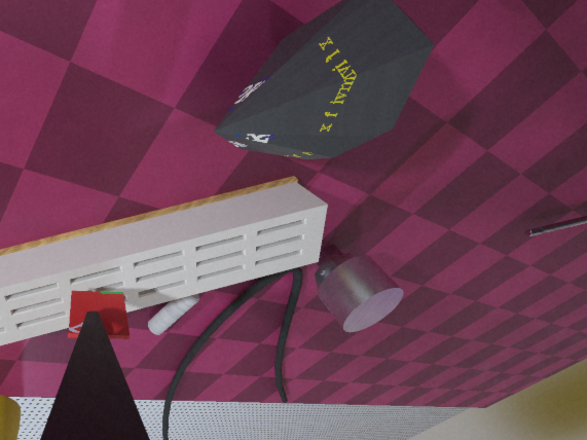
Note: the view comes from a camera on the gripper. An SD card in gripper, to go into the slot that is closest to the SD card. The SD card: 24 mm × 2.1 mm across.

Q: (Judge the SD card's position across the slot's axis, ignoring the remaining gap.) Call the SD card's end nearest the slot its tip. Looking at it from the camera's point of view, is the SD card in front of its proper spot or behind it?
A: behind
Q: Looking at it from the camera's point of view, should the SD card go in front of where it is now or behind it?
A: front
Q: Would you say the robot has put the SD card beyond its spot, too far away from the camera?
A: Yes
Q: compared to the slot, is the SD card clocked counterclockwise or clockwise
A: clockwise
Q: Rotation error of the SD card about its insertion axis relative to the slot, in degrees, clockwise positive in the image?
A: +14
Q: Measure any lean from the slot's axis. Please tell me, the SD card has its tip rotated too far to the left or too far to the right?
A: Too far to the right.
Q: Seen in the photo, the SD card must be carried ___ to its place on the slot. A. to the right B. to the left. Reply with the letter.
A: A
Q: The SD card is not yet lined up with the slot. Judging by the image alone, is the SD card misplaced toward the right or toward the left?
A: Toward the left
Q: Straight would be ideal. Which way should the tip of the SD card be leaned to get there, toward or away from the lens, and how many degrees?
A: Toward the lens, 10°
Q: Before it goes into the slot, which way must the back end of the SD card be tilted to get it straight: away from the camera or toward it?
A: The back end must be tilted 10° away from the camera.
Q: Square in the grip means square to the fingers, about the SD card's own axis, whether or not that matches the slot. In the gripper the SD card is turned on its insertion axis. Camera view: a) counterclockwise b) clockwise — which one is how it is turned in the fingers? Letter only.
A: b
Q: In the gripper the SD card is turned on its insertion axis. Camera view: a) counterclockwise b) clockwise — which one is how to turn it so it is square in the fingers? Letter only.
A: a
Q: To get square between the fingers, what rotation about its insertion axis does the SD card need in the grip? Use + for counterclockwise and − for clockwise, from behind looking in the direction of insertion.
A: 3°
